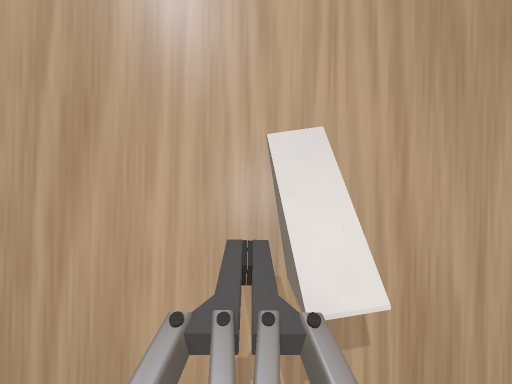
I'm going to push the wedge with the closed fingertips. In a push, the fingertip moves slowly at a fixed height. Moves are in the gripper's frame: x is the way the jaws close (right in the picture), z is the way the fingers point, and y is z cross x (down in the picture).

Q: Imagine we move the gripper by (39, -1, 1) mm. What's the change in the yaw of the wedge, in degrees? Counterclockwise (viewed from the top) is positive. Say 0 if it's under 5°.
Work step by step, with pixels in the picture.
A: The push goes from (247, 250) to (325, 249).
In the picture, it goes mostly right.
The center of mass is at (315, 227). Projected to the push's height, it's at (320, 230).
The push's line passes below the center of mass.
Pushing right, below the center of mass, turns it counterclockwise.
Answer: 35
